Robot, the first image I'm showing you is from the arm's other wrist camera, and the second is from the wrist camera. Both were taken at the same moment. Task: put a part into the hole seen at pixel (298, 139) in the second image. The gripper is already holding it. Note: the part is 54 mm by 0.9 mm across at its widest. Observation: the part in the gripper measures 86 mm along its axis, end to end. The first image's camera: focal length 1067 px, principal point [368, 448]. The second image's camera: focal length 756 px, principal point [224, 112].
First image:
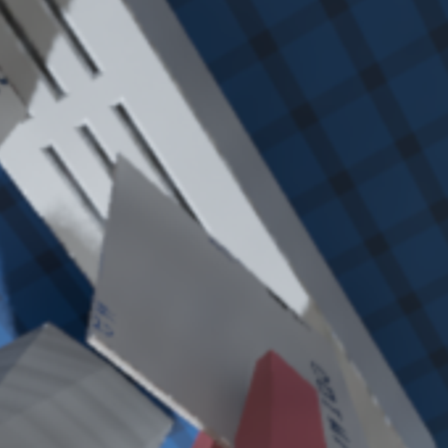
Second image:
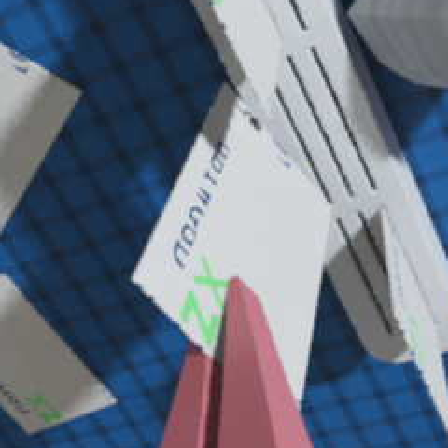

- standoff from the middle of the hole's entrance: 9 mm
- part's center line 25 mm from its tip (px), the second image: [265, 194]

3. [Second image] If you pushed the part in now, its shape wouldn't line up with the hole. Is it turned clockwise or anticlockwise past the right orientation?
It's turned anticlockwise past it.

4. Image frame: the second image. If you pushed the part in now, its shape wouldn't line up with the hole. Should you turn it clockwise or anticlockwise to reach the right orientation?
Turn it clockwise.
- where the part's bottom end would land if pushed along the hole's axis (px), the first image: [232, 237]
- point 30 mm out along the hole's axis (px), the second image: [296, 191]
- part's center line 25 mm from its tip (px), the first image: [238, 301]
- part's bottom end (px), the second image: [279, 146]

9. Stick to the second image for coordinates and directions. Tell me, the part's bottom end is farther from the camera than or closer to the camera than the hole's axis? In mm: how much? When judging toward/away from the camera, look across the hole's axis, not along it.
2 mm closer

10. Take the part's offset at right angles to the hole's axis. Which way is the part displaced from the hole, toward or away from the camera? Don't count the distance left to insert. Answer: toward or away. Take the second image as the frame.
toward

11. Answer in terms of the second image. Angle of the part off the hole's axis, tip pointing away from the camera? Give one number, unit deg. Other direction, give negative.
-3
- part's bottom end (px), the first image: [230, 254]
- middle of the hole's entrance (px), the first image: [200, 229]
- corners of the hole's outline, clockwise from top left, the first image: [116, 110], [123, 106], [275, 334], [268, 338]
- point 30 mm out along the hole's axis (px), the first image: [188, 291]
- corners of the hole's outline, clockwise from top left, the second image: [263, 69], [267, 67], [331, 202], [327, 204]
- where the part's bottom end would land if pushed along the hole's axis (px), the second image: [280, 132]
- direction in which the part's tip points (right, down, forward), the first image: [-0.17, -0.47, 0.87]

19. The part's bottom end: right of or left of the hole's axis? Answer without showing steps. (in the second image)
left

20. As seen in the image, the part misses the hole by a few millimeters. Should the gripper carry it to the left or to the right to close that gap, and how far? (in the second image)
To the right, 6 mm

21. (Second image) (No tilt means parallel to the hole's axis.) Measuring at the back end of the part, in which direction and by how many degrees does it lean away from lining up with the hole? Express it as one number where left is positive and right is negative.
+6°

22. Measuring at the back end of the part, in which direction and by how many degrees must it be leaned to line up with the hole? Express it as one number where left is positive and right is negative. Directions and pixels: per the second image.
-6°

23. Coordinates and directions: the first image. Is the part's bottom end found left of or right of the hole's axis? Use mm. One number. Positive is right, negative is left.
6

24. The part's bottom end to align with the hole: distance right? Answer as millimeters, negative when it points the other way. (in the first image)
-6
